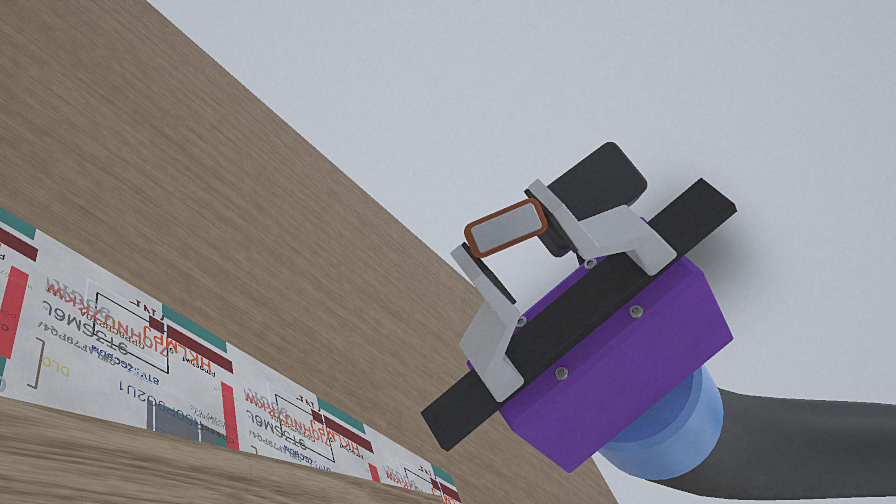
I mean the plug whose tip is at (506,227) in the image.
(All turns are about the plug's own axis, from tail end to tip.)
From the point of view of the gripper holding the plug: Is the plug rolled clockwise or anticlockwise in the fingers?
Anticlockwise
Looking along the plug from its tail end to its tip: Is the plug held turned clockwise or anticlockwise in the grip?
Anticlockwise
